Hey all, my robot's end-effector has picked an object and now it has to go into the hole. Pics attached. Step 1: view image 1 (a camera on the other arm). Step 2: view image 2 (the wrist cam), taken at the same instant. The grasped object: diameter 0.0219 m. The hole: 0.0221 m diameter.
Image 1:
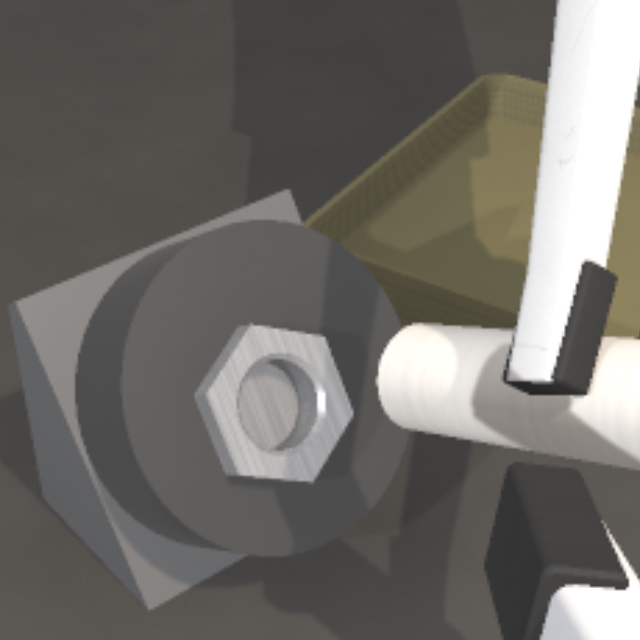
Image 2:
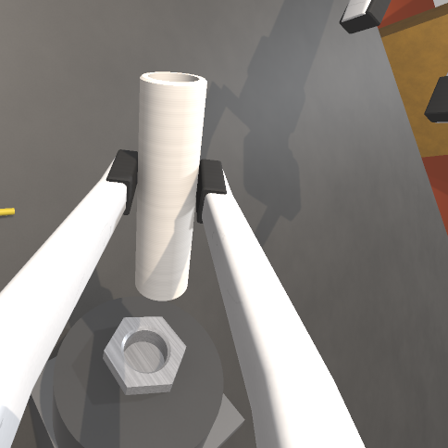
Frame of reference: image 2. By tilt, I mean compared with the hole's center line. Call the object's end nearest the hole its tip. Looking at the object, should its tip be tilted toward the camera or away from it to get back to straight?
away
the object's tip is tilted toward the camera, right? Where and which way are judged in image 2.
yes
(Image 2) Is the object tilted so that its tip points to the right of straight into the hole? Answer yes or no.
yes
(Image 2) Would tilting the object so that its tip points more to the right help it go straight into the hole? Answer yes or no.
no
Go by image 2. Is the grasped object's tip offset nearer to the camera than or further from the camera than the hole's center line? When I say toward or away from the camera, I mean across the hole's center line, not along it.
nearer
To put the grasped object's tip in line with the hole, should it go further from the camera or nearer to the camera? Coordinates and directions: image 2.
further
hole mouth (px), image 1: (282, 404)
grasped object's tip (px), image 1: (418, 376)
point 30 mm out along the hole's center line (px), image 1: (351, 399)
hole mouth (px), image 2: (146, 348)
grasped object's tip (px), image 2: (161, 281)
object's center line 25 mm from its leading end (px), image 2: (164, 230)
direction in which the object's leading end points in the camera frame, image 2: [-0.07, 0.92, 0.39]
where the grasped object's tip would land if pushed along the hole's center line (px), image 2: (143, 356)
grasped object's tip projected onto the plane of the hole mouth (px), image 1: (289, 388)
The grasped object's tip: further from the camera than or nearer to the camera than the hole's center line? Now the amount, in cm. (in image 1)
0.23 cm further
